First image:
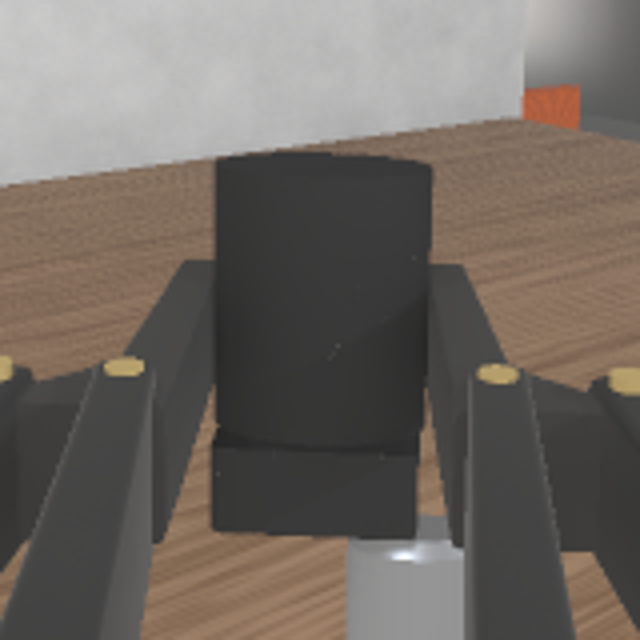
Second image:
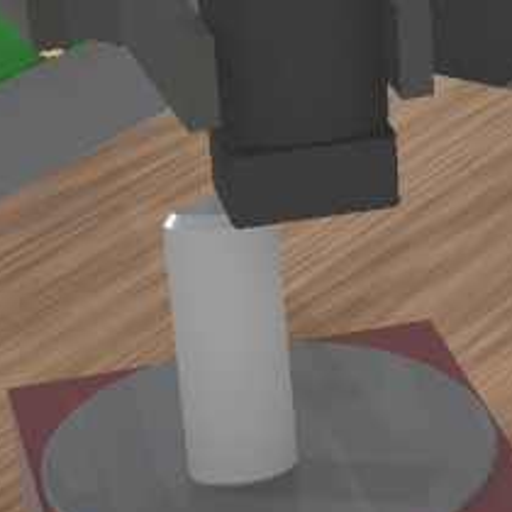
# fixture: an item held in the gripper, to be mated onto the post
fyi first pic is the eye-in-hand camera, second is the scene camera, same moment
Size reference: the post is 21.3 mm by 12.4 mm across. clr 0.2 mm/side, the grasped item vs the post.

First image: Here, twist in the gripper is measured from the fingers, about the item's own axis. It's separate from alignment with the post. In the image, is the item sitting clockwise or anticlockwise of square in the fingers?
clockwise

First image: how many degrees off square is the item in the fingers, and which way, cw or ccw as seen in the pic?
2.9° cw

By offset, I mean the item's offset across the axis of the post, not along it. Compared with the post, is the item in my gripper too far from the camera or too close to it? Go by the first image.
It's too far from the camera.

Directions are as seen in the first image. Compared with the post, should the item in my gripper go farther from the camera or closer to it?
It should go closer to the camera.
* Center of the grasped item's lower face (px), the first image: (318,502)
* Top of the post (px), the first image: (417,527)
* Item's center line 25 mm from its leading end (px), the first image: (320,350)
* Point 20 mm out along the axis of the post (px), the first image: (421,403)
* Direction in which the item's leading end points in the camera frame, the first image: [-0.02, 0.98, 0.17]
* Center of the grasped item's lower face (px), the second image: (305,195)
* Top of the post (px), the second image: (218,205)
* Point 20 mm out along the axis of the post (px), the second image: (208,101)
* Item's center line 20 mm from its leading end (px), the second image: (297,90)
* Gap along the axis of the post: 1 mm
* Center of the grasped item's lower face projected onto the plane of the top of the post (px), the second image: (305,202)
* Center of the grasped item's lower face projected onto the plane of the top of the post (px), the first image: (318,510)
